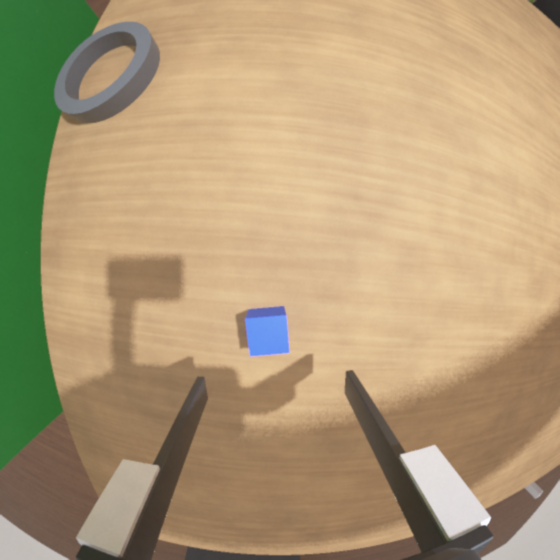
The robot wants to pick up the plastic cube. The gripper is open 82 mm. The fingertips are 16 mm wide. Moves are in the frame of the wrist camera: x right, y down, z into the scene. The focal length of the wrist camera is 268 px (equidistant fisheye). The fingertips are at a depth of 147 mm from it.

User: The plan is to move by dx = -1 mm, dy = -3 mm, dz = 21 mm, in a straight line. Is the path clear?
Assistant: Yes

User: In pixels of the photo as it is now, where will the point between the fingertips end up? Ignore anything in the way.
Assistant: (275, 371)

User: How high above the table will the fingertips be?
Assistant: 32 mm

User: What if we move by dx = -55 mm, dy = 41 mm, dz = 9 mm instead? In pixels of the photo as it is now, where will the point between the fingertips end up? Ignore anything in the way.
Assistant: (195, 432)

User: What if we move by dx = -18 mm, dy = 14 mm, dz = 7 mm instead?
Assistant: (246, 403)

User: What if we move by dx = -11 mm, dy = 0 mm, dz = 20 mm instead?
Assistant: (259, 375)

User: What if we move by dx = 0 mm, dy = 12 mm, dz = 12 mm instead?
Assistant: (276, 397)

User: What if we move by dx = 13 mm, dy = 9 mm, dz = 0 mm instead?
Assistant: (298, 400)

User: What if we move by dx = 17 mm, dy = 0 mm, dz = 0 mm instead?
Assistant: (305, 387)
